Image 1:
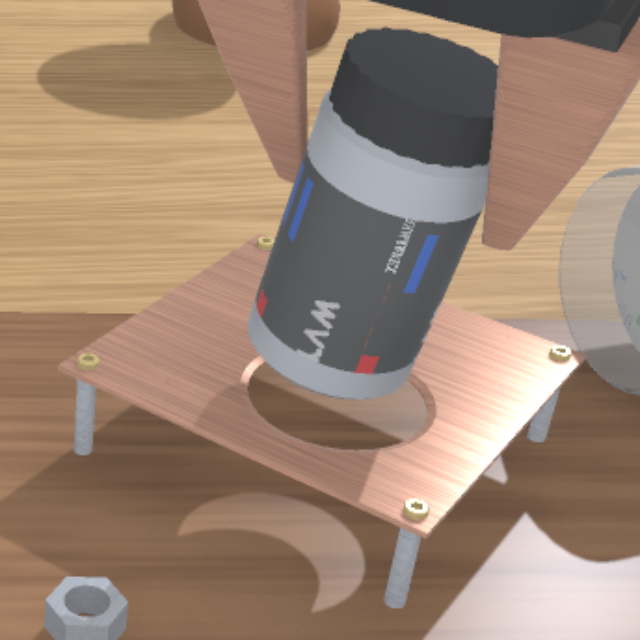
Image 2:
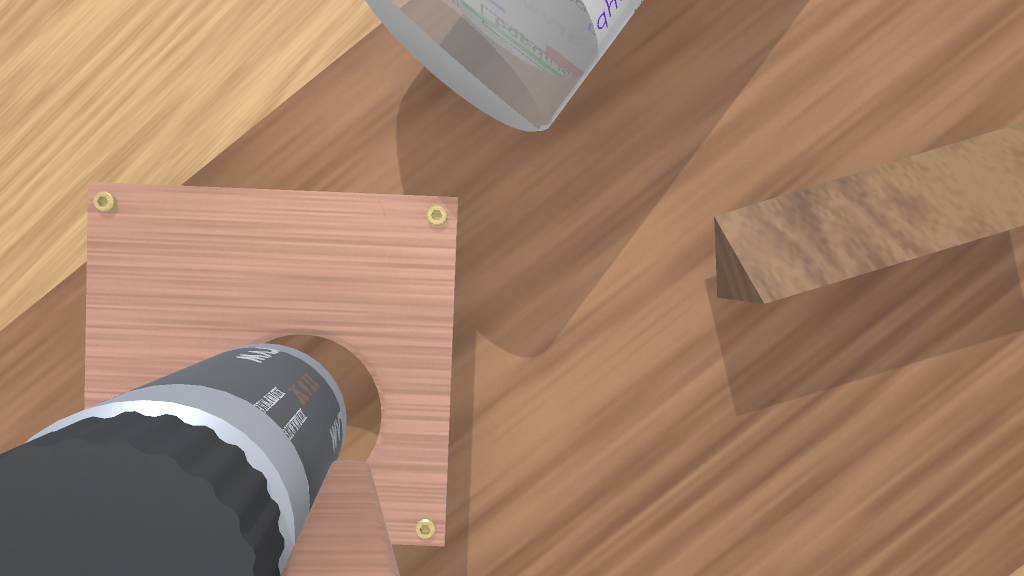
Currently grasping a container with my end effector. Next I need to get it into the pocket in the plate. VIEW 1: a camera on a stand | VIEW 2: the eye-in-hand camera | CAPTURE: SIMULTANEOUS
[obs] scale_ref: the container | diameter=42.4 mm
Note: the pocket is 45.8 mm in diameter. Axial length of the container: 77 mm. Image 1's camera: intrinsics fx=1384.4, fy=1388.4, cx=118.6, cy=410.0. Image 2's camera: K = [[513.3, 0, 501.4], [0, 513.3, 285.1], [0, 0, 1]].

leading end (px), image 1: (326, 350)
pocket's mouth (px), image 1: (337, 394)
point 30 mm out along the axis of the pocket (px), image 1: (356, 291)
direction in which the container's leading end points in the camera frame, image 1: [-0.21, 0.76, 0.62]
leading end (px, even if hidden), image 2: (264, 422)
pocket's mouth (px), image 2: (300, 414)
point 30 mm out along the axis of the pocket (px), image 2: (248, 451)
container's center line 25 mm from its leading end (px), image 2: (231, 454)
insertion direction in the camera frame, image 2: [0.00, -0.03, 1.00]
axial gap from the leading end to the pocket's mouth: 10.6 mm
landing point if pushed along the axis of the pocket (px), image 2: (281, 411)
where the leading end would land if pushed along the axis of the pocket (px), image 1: (320, 385)

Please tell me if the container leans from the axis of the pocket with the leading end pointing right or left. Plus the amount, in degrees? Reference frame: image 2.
10° left

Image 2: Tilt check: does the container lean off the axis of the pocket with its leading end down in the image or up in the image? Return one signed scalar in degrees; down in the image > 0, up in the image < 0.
1

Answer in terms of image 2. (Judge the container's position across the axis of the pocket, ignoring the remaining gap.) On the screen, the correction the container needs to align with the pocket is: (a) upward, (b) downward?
(b) downward

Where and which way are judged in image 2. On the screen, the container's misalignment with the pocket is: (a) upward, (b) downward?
(a) upward

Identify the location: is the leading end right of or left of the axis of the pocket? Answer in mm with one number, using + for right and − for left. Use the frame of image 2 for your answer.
-5.4

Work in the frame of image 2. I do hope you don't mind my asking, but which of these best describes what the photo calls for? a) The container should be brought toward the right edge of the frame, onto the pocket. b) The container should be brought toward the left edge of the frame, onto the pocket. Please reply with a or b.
a
